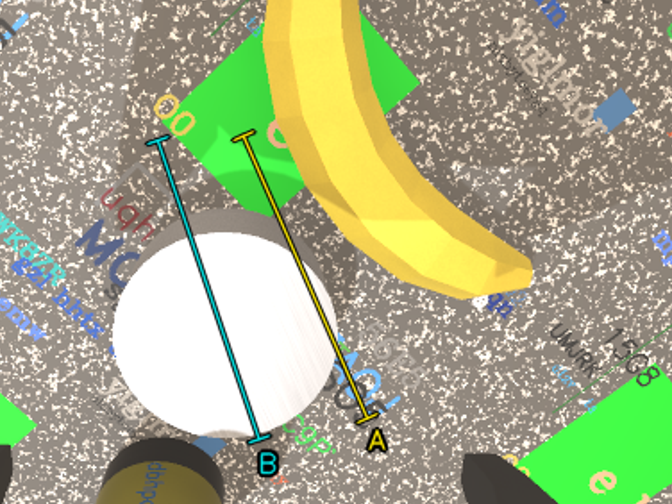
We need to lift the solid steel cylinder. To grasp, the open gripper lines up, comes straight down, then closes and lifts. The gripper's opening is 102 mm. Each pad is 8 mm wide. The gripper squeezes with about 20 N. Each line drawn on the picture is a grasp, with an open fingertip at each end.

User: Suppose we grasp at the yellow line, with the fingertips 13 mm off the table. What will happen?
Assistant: It slips out of the fingers as they lift.
